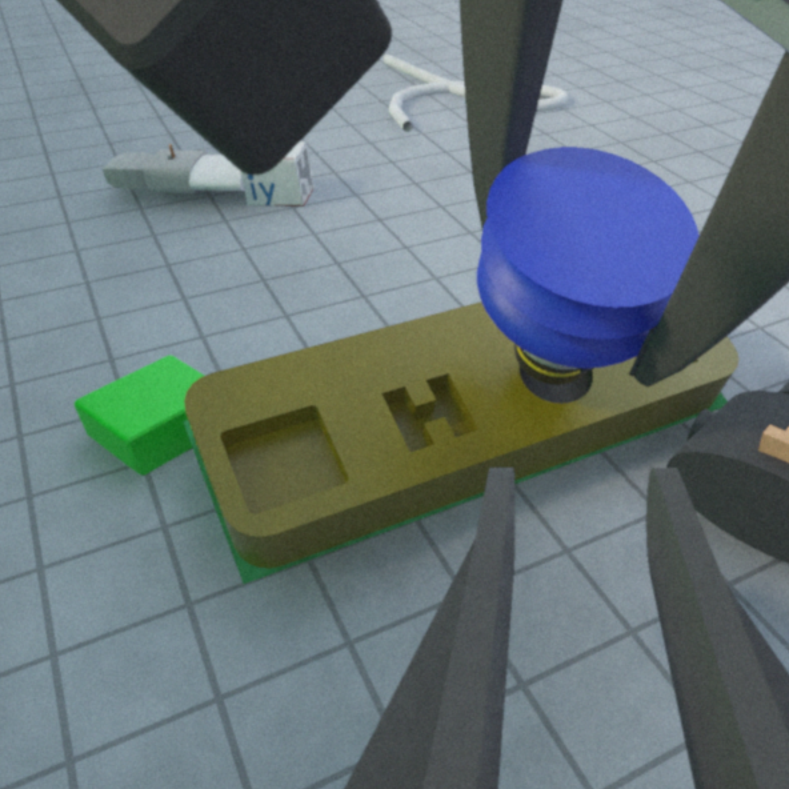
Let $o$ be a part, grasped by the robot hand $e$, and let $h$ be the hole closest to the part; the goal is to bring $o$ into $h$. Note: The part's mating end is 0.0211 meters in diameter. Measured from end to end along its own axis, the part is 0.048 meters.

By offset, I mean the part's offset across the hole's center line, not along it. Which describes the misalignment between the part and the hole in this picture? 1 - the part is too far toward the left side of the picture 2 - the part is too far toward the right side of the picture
1
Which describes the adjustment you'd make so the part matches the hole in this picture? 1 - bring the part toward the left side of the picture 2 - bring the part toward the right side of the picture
2
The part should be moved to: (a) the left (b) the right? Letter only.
b
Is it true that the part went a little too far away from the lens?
No
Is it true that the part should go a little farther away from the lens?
Yes
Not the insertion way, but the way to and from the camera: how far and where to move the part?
2 mm farther from the camera
